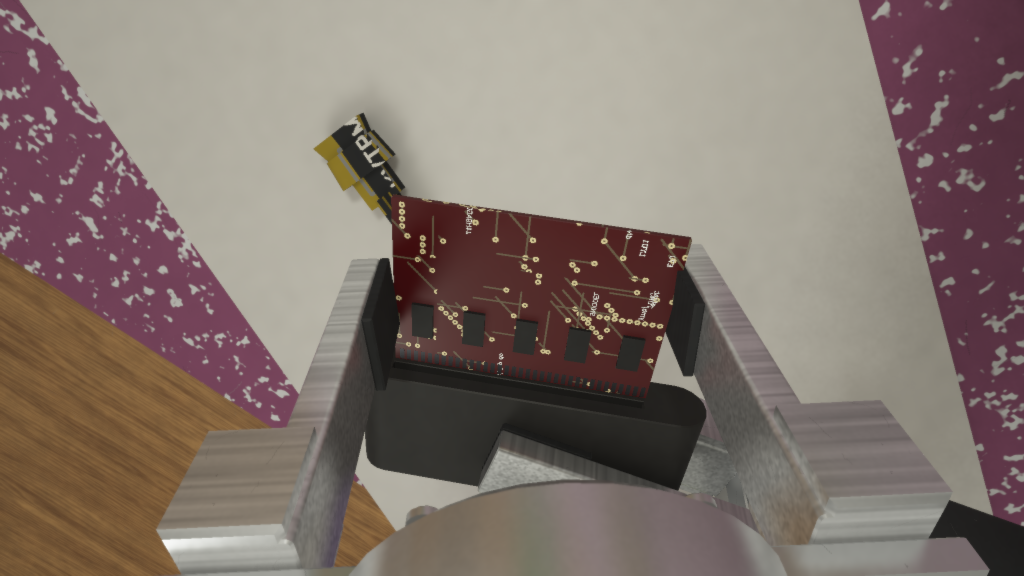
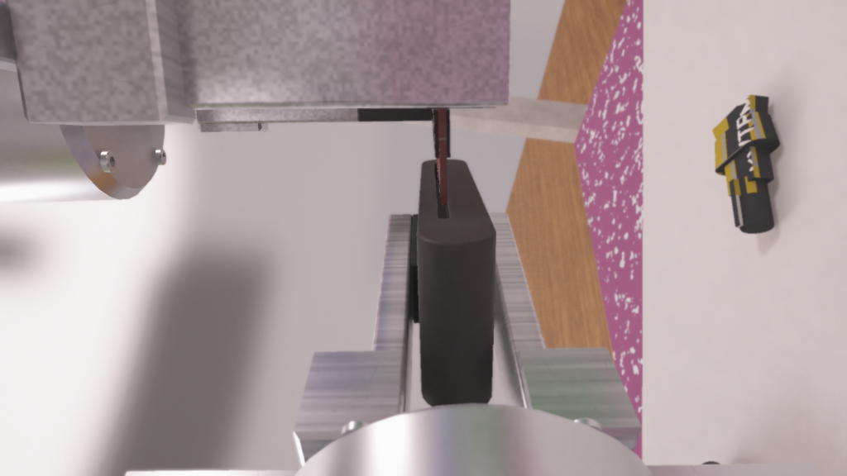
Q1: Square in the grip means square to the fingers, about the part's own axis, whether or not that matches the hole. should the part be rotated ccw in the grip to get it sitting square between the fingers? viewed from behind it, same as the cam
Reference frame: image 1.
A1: yes
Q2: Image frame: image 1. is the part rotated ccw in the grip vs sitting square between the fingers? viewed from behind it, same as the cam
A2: no
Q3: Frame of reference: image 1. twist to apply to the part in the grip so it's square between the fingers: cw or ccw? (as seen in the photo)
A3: ccw
